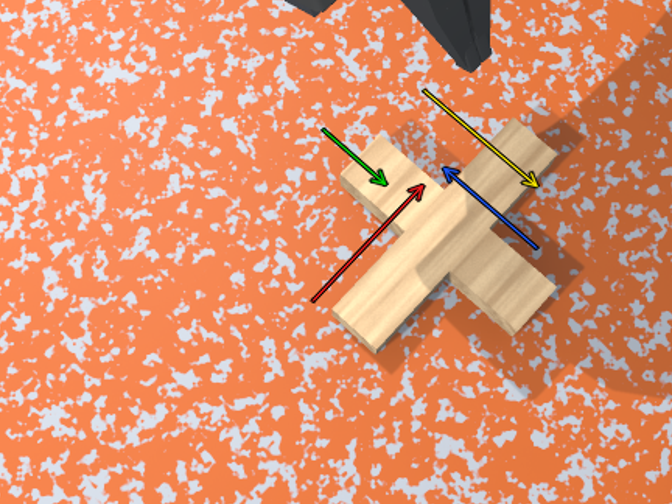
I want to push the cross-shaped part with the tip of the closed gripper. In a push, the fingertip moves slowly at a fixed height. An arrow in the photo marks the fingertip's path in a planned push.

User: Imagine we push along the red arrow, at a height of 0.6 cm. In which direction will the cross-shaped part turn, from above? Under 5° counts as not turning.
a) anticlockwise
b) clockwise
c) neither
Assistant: b
